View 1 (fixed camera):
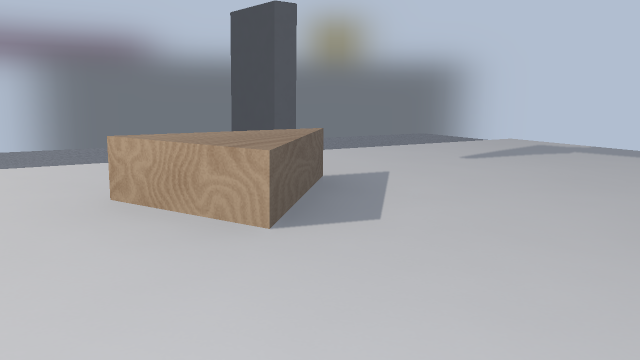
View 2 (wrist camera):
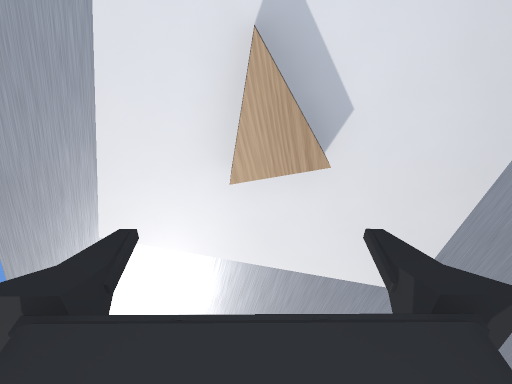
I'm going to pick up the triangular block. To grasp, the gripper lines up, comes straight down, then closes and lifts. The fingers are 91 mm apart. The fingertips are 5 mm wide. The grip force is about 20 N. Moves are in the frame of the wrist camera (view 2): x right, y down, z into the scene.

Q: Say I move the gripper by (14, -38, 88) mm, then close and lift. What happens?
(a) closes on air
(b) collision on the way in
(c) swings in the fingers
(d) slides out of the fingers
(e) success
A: e

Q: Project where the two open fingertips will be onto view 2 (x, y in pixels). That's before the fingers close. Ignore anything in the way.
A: (208, 160) and (339, 161)

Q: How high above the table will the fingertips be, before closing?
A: 13 mm
